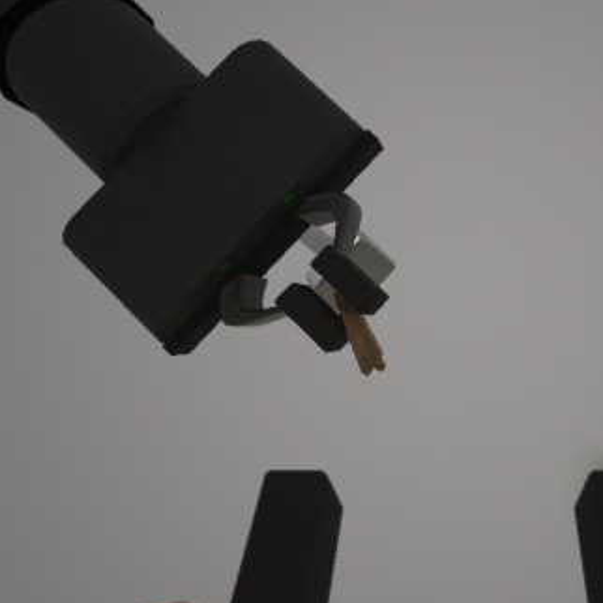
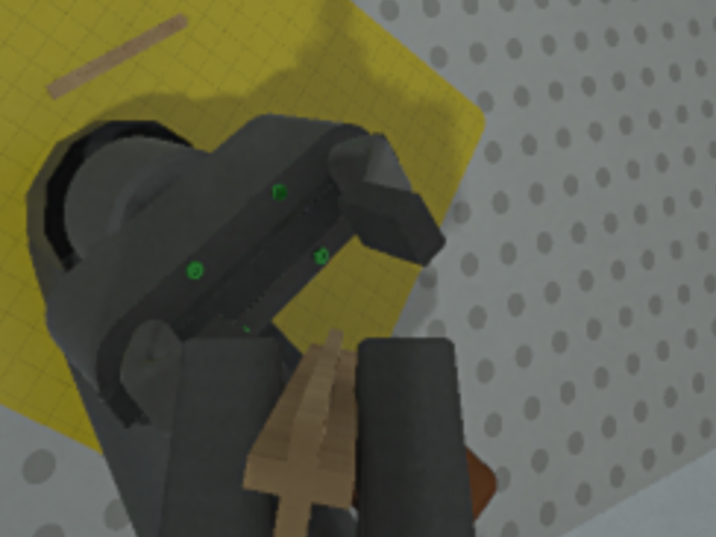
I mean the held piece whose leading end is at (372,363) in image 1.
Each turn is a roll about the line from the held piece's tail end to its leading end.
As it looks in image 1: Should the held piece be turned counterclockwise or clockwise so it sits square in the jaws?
Clockwise

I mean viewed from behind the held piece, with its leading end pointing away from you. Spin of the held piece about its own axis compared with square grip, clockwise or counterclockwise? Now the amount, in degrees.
10° clockwise
